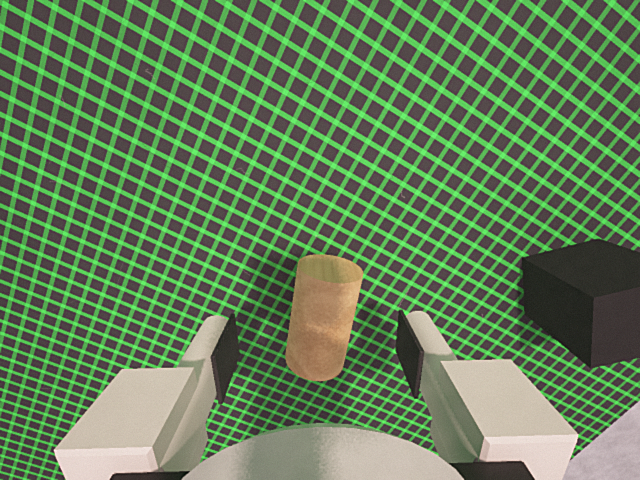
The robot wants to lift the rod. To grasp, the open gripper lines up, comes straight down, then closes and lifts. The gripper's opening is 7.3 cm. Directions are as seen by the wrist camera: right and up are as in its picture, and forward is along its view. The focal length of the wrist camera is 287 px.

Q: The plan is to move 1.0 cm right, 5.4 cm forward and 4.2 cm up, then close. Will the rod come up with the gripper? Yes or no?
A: No

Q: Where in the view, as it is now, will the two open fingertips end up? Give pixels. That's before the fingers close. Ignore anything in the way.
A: [276, 241] and [389, 239]
